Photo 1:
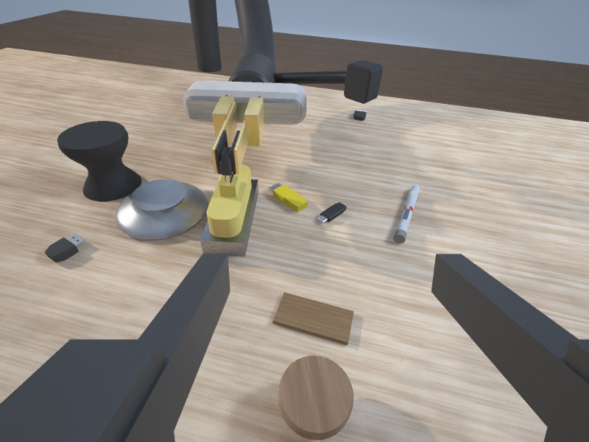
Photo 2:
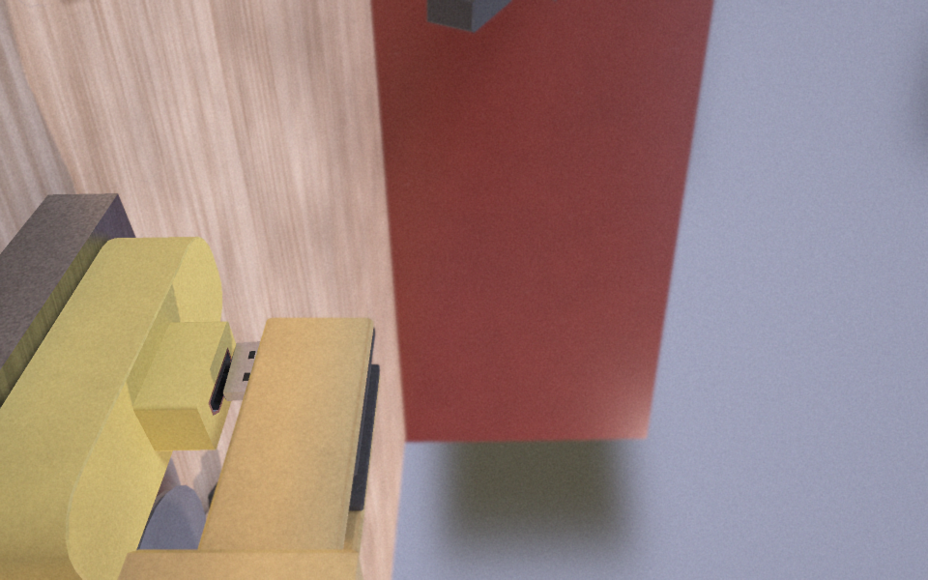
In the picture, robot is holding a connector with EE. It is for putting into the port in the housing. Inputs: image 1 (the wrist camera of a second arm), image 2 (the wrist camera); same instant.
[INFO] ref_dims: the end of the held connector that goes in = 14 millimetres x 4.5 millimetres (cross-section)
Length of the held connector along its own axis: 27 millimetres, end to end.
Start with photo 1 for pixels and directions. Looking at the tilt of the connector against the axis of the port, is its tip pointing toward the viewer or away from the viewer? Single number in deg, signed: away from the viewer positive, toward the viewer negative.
+3
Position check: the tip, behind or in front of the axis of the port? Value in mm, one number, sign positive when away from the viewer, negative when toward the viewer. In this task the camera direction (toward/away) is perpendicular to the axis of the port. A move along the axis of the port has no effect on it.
-3
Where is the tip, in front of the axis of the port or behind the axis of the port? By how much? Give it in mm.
In front, 3 mm
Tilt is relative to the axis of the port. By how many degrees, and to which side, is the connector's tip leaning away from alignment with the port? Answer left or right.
2 degrees, left
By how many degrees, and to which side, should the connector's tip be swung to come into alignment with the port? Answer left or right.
2 degrees, right
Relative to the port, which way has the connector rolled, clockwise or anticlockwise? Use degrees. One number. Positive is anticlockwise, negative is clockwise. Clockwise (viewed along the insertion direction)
+1
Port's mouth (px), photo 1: (229, 177)
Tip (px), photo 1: (228, 178)
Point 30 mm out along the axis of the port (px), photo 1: (226, 146)
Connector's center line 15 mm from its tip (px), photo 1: (227, 163)
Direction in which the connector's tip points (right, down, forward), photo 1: [-0.08, 0.72, 0.69]
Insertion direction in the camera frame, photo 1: [-0.04, 0.74, 0.67]
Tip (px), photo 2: (232, 374)
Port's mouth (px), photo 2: (221, 383)
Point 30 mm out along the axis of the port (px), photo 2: (364, 381)
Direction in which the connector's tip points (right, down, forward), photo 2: [-1.00, 0.07, 0.00]
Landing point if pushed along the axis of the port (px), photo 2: (225, 374)
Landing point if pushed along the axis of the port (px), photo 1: (228, 179)
